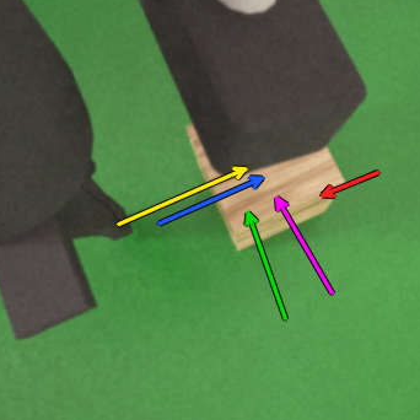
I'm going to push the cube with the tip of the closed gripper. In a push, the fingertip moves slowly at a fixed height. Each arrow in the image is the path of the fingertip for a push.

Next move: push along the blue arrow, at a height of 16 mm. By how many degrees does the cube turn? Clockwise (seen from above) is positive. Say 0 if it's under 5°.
0
